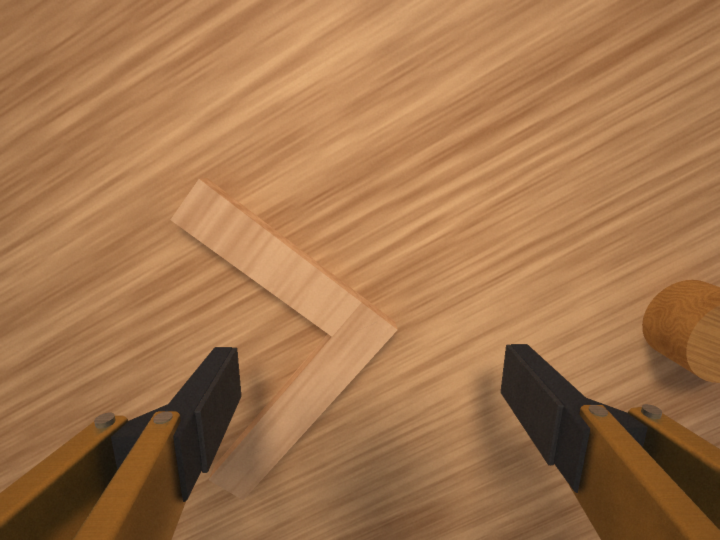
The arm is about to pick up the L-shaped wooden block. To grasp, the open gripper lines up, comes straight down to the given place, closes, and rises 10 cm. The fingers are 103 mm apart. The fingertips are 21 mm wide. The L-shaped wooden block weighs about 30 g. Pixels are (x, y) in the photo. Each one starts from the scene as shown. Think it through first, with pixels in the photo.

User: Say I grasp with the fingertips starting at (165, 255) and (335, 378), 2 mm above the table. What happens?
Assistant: Way in: a finger hits the L-shaped wooden block at (349, 372).
Answer: A finger hits the L-shaped wooden block on the way in.

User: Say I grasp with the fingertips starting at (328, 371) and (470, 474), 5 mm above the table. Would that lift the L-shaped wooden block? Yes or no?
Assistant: Way in: a finger hits the L-shaped wooden block at (314, 390).
Answer: No
